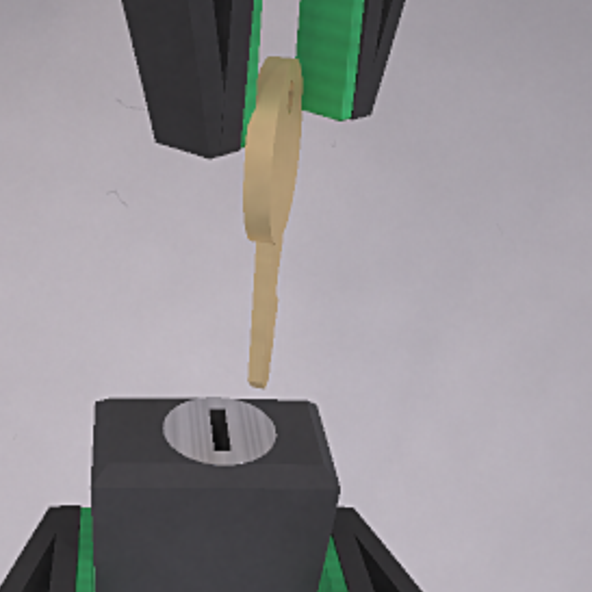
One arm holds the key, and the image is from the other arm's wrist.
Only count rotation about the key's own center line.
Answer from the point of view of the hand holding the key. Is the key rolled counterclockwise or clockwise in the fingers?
counterclockwise

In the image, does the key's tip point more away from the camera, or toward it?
away

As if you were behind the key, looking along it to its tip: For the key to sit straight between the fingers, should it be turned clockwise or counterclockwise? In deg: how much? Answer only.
clockwise, 27°
